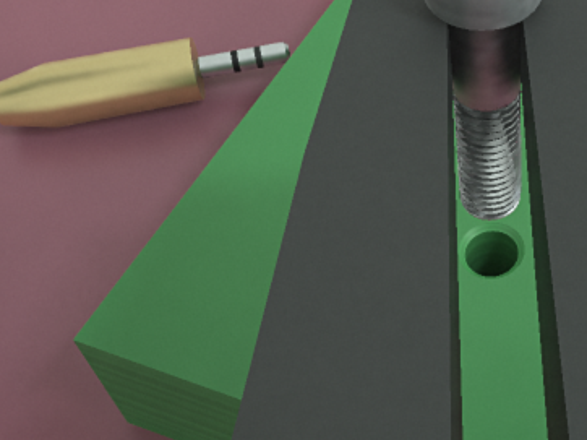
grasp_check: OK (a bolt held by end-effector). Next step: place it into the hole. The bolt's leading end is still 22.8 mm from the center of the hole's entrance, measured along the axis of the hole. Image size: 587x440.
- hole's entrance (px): (491, 250)
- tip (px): (490, 196)
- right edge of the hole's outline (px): (518, 248)
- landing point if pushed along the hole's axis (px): (494, 314)
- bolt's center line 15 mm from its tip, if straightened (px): (487, 95)
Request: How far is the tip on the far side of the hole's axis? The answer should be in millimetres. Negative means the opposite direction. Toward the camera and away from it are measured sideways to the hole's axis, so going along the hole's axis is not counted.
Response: -8.5
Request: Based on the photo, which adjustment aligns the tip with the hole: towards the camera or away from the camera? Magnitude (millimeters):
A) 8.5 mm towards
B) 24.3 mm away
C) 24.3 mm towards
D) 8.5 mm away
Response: D
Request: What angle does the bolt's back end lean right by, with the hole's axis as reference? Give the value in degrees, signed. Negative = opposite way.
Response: 0
